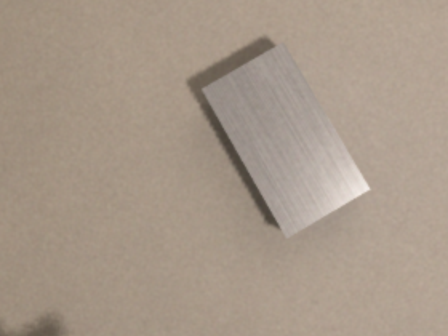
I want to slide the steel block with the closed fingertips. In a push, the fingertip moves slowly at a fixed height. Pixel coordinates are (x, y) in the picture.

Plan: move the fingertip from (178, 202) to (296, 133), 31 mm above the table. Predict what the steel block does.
It slides along with almost no turn.
